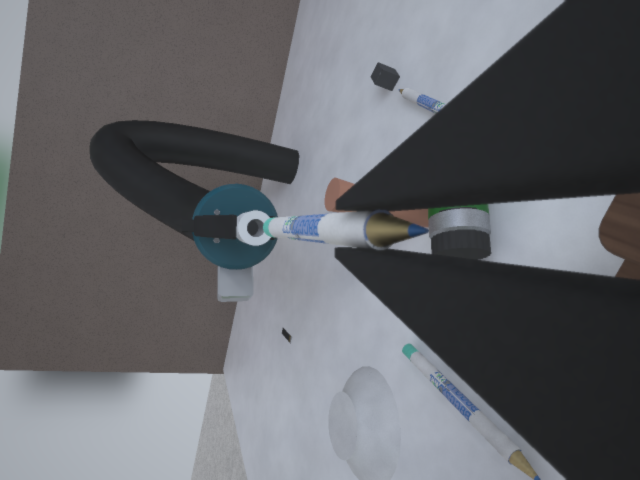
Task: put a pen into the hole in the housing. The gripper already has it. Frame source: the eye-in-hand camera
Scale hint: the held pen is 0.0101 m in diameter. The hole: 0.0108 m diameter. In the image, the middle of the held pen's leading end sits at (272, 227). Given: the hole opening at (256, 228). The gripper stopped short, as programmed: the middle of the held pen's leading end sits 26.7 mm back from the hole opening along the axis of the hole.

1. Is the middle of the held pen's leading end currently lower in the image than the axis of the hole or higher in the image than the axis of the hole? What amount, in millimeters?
1 mm higher
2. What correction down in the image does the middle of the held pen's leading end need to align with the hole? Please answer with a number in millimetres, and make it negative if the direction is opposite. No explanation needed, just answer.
1
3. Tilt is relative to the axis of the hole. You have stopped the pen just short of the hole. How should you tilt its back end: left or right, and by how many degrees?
Left, 3.0°
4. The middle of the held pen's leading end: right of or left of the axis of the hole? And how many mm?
4 mm right
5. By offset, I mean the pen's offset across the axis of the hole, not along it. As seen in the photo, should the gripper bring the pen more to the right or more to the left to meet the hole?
It should bring it more to the left.
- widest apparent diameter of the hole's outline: 18 px
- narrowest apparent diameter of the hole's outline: 18 px
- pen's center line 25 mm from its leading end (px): (285, 227)
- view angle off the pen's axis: 14.1 degrees
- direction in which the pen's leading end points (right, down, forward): [-0.36, -0.04, 0.93]
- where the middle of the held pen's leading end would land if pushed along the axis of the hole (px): (263, 227)
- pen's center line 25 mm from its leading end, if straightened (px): (282, 227)
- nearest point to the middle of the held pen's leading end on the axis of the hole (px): (263, 228)
